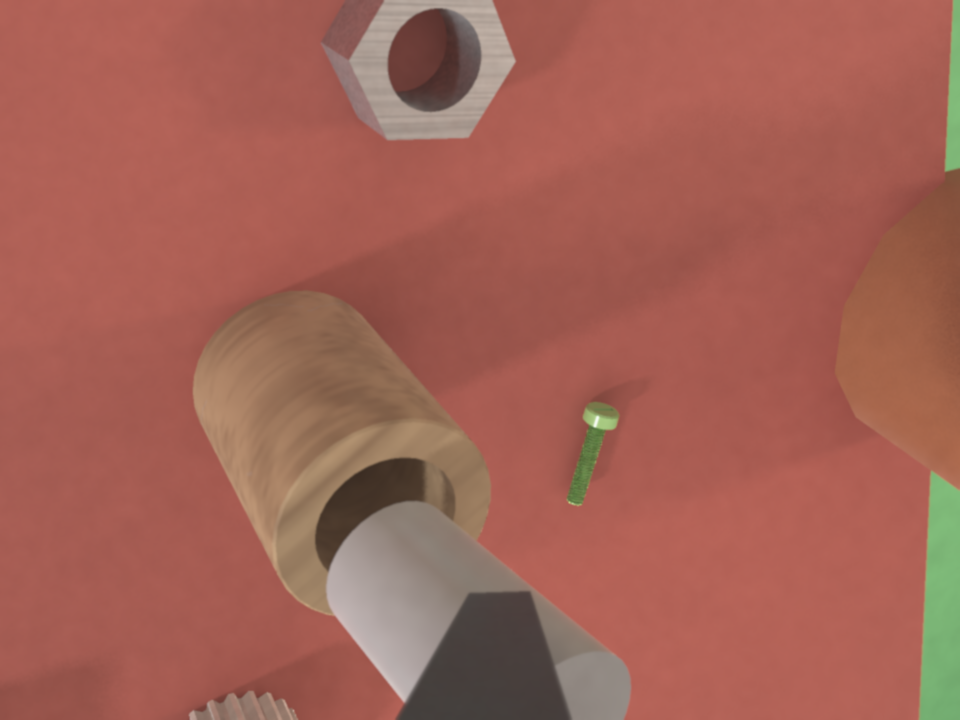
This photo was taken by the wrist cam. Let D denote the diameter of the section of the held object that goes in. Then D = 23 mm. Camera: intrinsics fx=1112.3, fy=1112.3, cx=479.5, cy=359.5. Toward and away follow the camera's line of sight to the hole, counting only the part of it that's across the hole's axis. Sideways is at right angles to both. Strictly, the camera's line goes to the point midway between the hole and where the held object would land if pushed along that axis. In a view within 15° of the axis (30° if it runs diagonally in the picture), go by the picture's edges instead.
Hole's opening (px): [387, 522]
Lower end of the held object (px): [391, 565]
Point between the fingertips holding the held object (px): [507, 695]
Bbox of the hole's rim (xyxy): [314, 457, 455, 585]
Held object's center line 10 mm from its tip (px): [427, 602]
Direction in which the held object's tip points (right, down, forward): [-0.58, -0.40, 0.71]
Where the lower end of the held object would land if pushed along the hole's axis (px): [374, 539]
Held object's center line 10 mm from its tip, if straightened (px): [417, 606]
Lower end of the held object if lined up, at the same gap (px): [404, 547]
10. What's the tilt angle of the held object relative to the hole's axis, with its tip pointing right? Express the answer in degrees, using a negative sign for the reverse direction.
-8
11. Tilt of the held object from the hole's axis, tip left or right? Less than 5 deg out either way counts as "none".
Left
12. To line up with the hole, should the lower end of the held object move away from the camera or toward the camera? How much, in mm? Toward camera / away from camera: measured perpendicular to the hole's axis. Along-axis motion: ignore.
Toward, 1.4 mm
